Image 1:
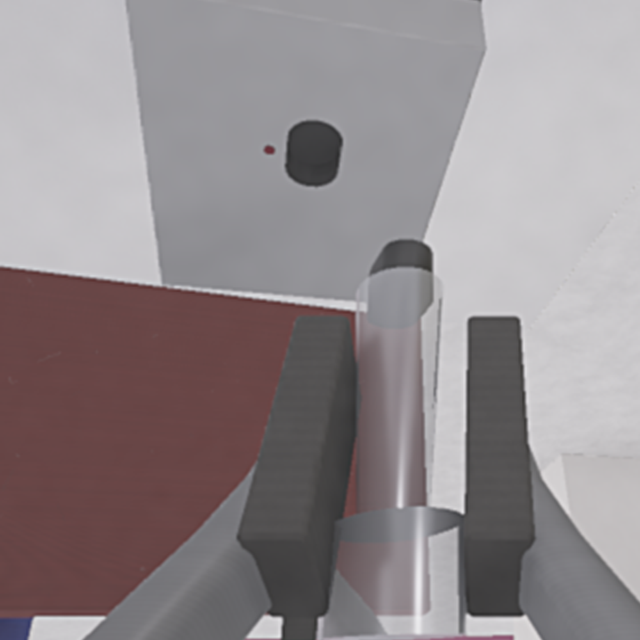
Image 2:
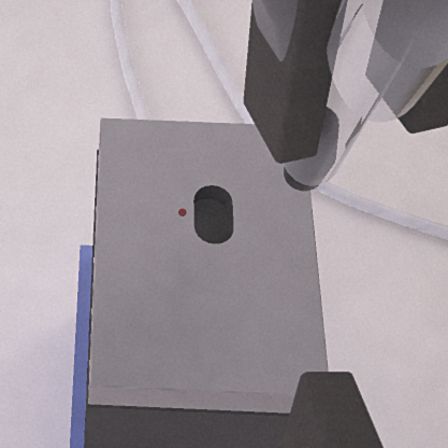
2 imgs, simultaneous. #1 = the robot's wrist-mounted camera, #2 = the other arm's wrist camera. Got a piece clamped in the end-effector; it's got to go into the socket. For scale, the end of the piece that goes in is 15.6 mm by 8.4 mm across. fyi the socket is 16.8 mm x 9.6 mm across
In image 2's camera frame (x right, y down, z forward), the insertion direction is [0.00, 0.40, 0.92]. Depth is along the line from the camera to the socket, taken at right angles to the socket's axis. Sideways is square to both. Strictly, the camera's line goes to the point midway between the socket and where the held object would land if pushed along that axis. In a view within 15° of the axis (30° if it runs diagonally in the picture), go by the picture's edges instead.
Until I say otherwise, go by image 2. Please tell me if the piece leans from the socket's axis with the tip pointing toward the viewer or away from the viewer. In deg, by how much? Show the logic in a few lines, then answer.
Tip at x=303, y=159
30 mm back along its center line: x=354, y=77
If it were straight, that would be at x=354, y=55
The difference has a component of 19.1 px toward the viewer
At about 4.3 px/mm, that's 19.1 / 4.3 = 4.4 mm
Its tail end leans asin(4.4 / 30) = 8° that way, so its tip points away from the viewer
=> away, 8°
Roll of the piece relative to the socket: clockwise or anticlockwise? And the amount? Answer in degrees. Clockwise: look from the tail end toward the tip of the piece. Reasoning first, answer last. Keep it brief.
Across its tip, its midline runs from x=285, y=156 to x=322, y=162
Matched to the socket, that would run from x=285, y=158 to x=322, y=160
So it's rolled about 8° clockwise
=> clockwise, 8°
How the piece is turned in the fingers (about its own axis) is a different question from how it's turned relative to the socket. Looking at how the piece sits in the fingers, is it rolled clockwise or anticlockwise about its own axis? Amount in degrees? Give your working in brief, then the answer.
Across its tip, its midline runs from x=285, y=156 to x=322, y=162
Square in the fingers, that would run from x=286, y=163 to x=321, y=155
So it's rolled about 23° clockwise
=> clockwise, 23°
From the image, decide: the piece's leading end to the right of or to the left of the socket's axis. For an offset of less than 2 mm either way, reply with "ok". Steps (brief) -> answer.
Tip at x=303, y=159, socket at x=213, y=214
Gap along the axis ≈ 22.1 mm
Pushed straight in, it lands at x=277, y=215
Its miss has a component of 59.3 px to the right
Scale that way ≈ 4.15 px/mm
Offset = 59.3 / 4.15 = 14.3 mm
=> right
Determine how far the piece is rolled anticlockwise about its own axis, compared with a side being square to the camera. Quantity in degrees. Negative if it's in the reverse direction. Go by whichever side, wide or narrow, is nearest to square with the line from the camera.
22
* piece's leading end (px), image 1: x=400, y=260
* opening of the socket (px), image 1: x=313, y=155
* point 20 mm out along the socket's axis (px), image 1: x=306, y=242
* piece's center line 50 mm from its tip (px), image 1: x=390, y=589
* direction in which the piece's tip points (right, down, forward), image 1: [-0.02, -0.88, 0.47]
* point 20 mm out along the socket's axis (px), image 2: x=230, y=164
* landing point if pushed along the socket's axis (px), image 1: x=399, y=165
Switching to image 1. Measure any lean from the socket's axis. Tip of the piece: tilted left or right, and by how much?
Right by 2°
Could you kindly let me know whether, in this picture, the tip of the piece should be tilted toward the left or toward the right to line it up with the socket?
The tip should be tilted toward the left.
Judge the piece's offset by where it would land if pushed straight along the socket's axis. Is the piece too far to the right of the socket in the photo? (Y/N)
Y
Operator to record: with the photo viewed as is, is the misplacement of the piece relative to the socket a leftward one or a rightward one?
Rightward
